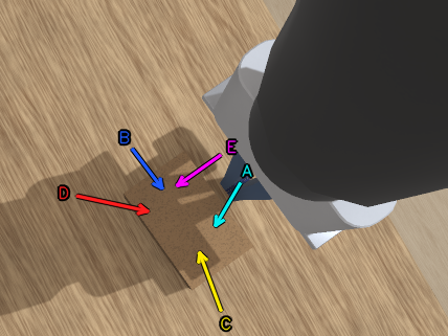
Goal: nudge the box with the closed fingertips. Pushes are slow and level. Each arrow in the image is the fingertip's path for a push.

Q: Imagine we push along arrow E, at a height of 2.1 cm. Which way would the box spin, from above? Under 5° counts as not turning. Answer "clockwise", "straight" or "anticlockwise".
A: anticlockwise
